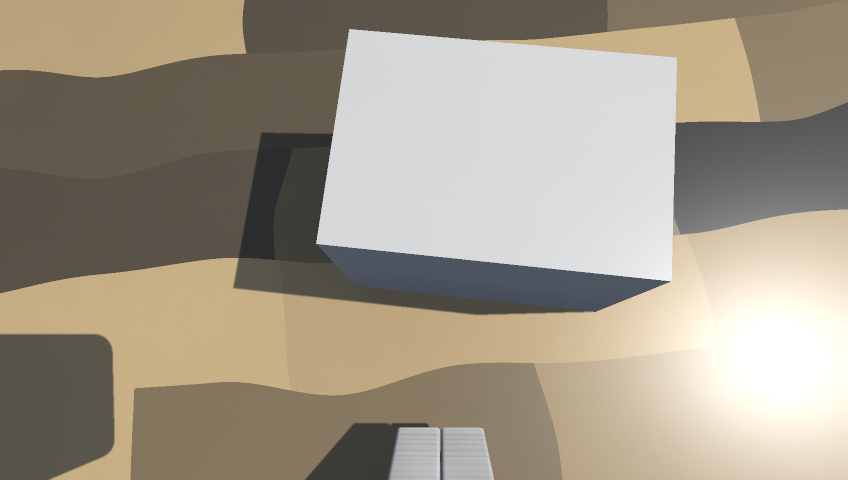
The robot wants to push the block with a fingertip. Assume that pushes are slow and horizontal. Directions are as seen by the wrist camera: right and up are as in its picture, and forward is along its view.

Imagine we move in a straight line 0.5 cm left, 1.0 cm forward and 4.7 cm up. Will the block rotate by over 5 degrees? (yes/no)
yes

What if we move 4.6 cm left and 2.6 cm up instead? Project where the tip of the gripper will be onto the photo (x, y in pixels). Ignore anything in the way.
(238, 338)
